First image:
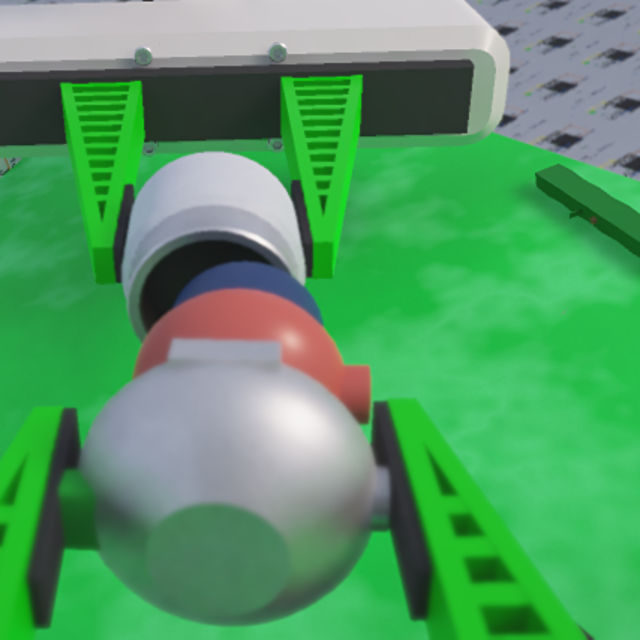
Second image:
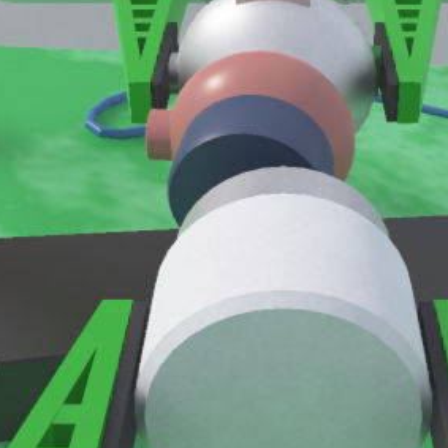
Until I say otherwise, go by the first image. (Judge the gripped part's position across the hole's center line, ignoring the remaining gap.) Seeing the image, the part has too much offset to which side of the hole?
The right
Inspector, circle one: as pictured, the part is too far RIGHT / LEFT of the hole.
Right
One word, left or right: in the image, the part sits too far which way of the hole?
right
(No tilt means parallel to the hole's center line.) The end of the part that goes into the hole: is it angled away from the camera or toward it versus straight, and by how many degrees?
Away from the camera, 3°
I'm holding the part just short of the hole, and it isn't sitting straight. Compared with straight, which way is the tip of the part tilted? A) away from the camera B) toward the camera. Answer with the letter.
A
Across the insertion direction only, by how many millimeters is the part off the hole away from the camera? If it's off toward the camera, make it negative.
-2 mm
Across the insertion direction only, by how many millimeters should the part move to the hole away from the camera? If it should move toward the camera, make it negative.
+2 mm
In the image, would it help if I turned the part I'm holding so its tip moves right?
No
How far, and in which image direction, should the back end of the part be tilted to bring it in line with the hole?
5° to the right
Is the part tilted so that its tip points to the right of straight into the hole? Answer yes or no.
yes
